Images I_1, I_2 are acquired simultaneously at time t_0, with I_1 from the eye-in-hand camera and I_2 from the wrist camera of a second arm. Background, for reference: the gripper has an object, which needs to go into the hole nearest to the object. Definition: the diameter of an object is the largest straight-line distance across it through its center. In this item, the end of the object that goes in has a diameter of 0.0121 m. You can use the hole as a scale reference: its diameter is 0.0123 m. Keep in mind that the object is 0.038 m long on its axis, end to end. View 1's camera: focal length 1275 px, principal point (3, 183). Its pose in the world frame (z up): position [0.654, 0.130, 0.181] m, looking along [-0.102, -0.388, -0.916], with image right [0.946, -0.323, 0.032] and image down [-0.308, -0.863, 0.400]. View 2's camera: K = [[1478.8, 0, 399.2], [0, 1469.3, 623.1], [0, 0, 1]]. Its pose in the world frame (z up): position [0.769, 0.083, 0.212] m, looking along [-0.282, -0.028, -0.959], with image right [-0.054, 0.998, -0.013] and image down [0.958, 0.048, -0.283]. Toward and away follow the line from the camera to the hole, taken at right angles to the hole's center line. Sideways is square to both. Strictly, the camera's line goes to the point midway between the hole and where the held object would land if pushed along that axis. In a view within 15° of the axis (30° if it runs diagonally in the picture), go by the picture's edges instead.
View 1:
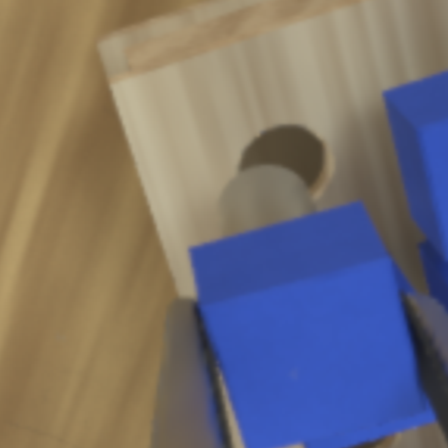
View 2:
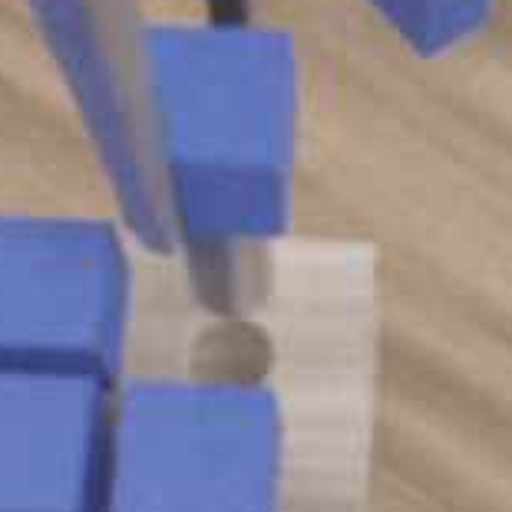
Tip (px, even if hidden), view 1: (263, 204)
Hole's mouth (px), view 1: (285, 168)
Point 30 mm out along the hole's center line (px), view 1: (346, 269)
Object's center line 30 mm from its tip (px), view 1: (302, 321)
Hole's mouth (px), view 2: (228, 356)
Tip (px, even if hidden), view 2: (233, 284)
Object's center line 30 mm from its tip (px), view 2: (208, 139)
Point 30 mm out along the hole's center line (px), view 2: (198, 245)
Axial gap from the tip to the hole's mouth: 0.0113 m
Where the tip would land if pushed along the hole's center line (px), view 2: (242, 323)
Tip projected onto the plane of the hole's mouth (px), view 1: (245, 170)
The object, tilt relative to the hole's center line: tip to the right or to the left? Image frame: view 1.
Right
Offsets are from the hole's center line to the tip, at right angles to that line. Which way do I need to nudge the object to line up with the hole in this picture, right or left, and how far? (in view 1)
Right, 4.8 mm
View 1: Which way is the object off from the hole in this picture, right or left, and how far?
Left, 4.8 mm
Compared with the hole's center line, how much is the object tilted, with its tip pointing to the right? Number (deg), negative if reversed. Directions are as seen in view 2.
-2.4
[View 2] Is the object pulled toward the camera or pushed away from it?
pushed
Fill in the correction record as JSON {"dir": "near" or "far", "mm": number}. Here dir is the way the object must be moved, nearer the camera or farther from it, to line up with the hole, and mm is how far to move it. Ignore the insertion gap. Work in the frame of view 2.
{"dir": "near", "mm": 4.5}
